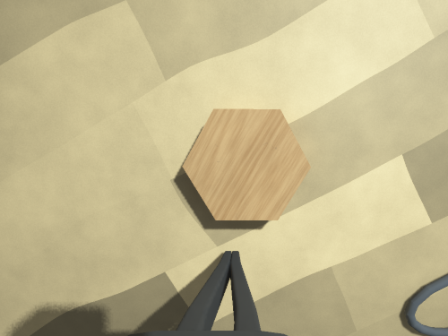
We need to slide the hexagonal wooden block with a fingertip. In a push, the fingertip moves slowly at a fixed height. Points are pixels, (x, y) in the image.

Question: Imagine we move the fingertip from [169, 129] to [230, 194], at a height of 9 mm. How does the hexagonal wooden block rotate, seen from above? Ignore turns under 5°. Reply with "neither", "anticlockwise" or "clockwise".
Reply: anticlockwise
